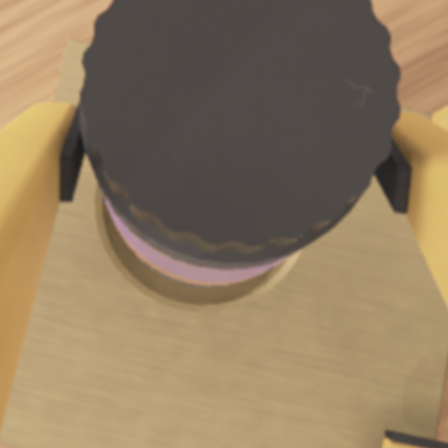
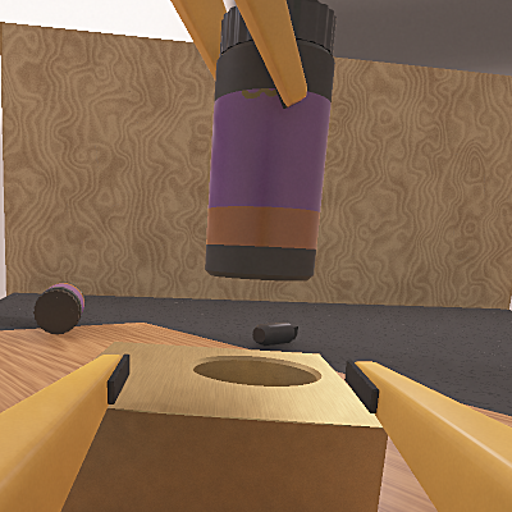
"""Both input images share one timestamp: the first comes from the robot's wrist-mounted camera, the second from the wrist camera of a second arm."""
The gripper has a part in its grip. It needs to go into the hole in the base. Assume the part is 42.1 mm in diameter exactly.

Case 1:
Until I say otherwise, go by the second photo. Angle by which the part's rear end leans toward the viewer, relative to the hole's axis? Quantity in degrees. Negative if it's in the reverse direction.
0

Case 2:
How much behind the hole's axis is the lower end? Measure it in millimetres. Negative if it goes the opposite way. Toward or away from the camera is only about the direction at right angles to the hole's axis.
0

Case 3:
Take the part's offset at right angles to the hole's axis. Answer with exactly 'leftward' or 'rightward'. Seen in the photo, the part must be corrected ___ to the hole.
rightward

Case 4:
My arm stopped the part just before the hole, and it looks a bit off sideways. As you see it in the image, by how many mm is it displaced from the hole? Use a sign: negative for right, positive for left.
+1 mm
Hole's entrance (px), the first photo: [202, 201]
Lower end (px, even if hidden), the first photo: [208, 186]
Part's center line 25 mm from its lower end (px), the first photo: [213, 167]
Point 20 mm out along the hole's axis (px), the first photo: [205, 190]
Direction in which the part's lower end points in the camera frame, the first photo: [0.05, 0.21, 0.98]
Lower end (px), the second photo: [258, 277]
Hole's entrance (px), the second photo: [254, 369]
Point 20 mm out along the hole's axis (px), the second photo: [258, 320]
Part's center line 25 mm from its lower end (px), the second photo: [263, 211]
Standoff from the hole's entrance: 37 mm
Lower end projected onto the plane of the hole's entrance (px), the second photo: [251, 369]
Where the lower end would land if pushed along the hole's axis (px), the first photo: [201, 207]
